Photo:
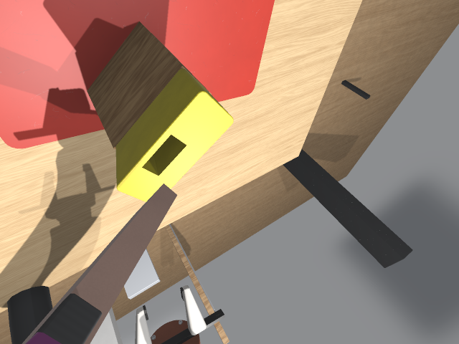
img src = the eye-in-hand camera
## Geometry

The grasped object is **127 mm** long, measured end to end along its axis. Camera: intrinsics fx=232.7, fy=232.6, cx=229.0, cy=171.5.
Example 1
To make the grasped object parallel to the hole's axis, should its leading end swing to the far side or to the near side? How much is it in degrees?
near side, 23°

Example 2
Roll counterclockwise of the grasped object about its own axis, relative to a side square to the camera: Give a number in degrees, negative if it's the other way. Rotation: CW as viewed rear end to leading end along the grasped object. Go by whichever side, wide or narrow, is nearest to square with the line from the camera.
-6

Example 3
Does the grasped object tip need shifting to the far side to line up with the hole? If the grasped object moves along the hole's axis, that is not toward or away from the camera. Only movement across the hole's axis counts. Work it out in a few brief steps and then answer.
Leading end at (156, 203), hole at (164, 156)
Gap along the axis ≈ 38.6 mm
Pushed straight in, it lands at (150, 173)
Its miss has a component of 14.2 px to the far side
Scale that way ≈ 0.96 px/mm
Offset = 14.2 / 0.96 = 14.8 mm
Answer: no

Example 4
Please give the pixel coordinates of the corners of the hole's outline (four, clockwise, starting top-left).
(171, 134), (186, 145), (158, 176), (141, 167)

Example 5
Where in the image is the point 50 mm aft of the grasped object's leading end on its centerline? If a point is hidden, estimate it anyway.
(127, 242)

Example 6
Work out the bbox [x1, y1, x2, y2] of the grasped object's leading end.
[137, 184, 175, 221]

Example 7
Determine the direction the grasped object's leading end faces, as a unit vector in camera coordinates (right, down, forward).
[0.01, -0.29, 0.96]

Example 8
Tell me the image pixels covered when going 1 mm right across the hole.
1.2
